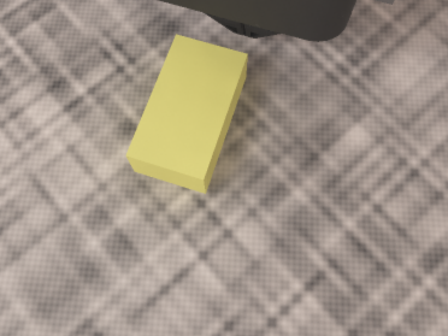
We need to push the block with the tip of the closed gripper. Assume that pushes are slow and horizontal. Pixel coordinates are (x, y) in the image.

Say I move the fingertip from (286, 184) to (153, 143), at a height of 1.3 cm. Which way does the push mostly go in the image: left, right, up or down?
left

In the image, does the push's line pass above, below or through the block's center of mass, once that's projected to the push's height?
Below it

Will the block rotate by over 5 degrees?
Yes.
